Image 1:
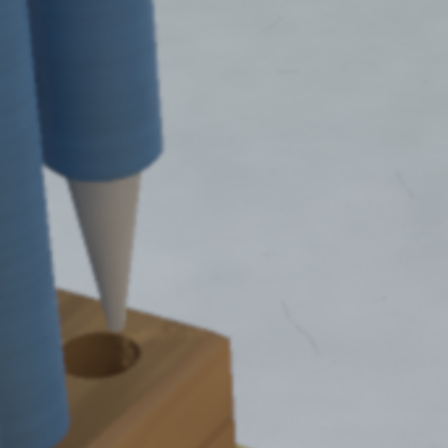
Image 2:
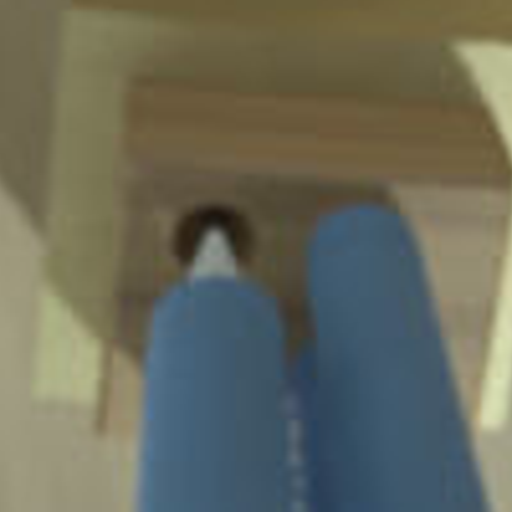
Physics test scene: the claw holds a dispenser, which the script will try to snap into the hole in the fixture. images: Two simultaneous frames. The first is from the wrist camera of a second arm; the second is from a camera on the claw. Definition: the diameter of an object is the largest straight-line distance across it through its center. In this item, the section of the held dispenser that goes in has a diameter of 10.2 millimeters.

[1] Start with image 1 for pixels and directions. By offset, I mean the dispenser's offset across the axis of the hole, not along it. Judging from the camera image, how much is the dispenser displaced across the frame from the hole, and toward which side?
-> 2.7 mm toward the right
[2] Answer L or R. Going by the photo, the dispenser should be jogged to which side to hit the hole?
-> L
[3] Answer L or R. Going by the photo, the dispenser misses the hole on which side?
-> R
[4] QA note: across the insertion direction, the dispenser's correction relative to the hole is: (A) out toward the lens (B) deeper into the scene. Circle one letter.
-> B
